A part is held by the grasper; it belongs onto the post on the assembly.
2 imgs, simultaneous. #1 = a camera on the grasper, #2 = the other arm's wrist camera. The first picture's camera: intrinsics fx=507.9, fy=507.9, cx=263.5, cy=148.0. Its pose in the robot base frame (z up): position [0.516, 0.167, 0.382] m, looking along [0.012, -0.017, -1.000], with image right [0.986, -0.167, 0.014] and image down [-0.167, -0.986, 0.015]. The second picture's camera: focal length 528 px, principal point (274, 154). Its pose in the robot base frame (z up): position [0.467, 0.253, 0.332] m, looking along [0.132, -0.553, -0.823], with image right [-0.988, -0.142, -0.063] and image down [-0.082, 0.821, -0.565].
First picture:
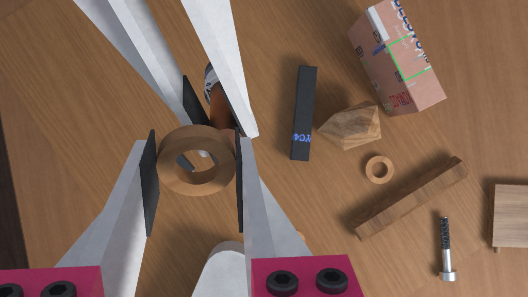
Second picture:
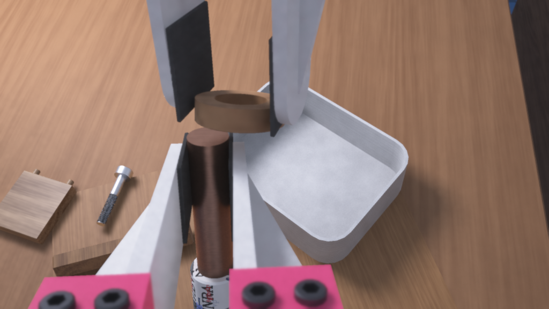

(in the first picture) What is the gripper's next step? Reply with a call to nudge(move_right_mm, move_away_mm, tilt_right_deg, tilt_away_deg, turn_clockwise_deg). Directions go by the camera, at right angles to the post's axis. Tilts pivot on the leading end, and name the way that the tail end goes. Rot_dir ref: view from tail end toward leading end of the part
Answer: nudge(9.9, -0.6, -1, -12, 0)

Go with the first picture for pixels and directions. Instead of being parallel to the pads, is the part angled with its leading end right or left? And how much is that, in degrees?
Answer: left, 1°
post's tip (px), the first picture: (227, 145)
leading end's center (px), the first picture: (196, 154)
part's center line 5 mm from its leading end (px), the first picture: (196, 165)
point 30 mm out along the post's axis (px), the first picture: (229, 192)
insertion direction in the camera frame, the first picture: [-0.09, -0.45, 0.89]
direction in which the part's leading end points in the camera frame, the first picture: [-0.09, -0.63, 0.77]
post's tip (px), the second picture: (207, 136)
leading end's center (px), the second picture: (240, 121)
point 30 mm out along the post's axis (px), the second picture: (201, 32)
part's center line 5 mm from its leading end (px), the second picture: (240, 103)
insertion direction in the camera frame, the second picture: [-0.01, 0.87, 0.49]
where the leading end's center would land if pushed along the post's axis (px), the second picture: (240, 141)
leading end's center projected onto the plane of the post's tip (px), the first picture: (197, 146)
